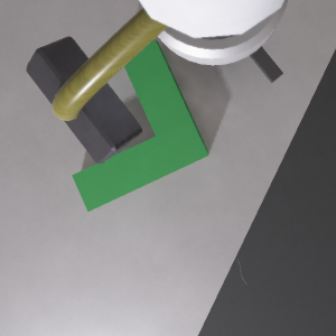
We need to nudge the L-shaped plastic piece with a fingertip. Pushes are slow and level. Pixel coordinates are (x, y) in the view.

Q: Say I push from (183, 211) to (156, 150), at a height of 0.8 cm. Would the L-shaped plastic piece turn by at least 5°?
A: No.
